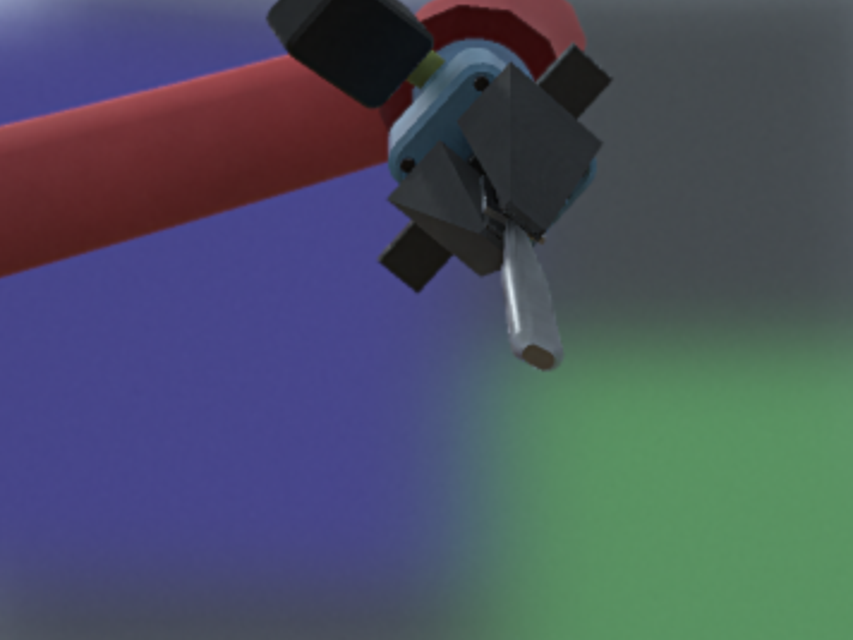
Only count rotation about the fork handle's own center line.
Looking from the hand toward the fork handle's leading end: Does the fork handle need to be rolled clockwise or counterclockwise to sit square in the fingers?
Counterclockwise
